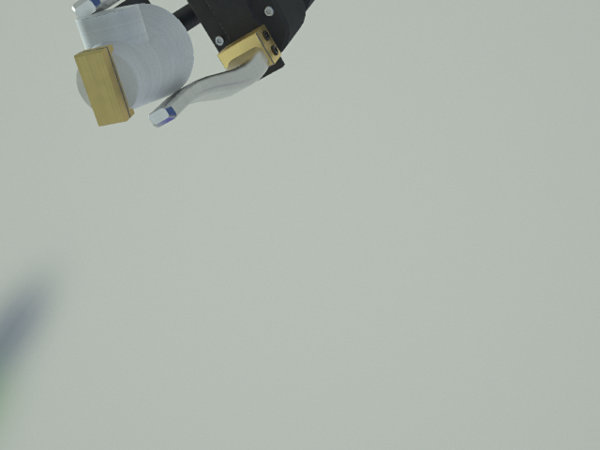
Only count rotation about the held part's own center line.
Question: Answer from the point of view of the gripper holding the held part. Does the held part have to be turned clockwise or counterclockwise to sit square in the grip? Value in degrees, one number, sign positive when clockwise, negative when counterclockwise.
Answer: 19
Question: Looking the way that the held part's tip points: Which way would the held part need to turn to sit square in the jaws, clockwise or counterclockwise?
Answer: Clockwise
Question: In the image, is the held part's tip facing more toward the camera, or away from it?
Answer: Toward
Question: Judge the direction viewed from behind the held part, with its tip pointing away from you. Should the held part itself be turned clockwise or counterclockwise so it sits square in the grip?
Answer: Clockwise
